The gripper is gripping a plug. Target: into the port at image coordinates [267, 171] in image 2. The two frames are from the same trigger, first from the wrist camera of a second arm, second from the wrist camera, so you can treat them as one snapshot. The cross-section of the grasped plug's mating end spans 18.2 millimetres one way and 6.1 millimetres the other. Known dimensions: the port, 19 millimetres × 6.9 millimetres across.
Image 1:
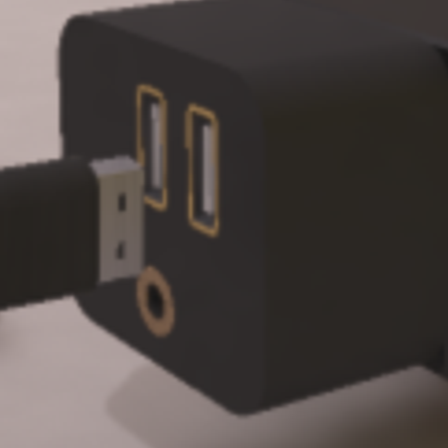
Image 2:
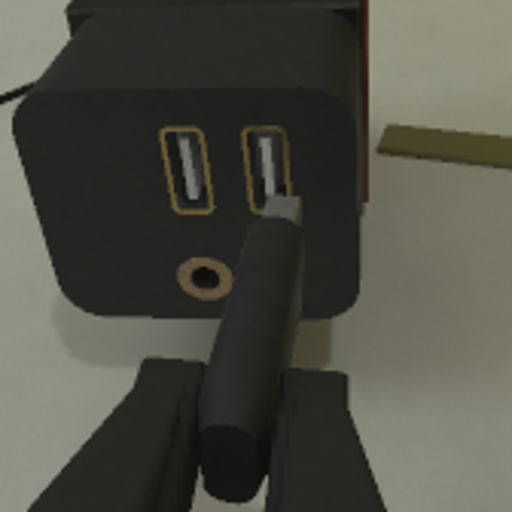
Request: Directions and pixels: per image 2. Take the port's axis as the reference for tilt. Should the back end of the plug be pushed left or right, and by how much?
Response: Right, 3°
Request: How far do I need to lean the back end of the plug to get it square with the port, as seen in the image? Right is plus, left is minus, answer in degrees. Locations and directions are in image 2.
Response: 3°
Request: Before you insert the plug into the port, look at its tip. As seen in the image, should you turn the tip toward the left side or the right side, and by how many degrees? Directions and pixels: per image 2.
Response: The left side, 3 degrees
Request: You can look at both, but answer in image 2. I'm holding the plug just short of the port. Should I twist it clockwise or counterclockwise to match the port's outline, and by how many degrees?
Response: Counterclockwise, 5 degrees.
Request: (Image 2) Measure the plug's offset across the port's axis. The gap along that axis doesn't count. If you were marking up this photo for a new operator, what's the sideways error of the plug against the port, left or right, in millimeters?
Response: Right, 5 mm
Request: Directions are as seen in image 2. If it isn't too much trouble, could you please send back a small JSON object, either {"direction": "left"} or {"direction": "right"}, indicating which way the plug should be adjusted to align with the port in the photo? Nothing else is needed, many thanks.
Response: {"direction": "left"}
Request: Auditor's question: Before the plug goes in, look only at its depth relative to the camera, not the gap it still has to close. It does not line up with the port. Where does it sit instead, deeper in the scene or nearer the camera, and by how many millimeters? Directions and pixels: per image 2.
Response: Deeper in the scene, 3 mm
